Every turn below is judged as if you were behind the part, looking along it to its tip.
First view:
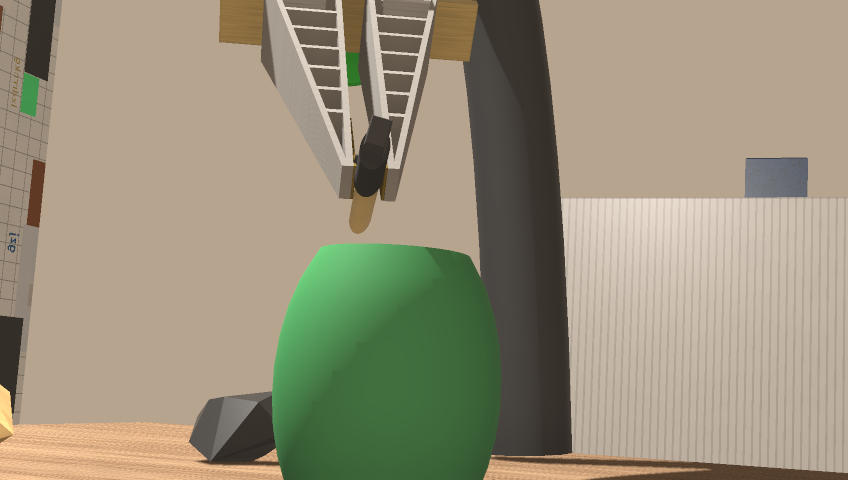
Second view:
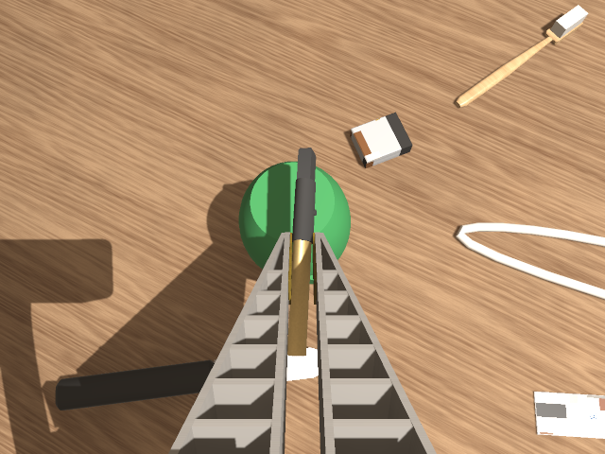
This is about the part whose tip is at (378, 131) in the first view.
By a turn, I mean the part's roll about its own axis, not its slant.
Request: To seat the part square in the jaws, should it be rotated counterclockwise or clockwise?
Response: Clockwise

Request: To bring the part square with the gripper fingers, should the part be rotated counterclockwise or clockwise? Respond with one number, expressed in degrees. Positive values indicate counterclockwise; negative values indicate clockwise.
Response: -14
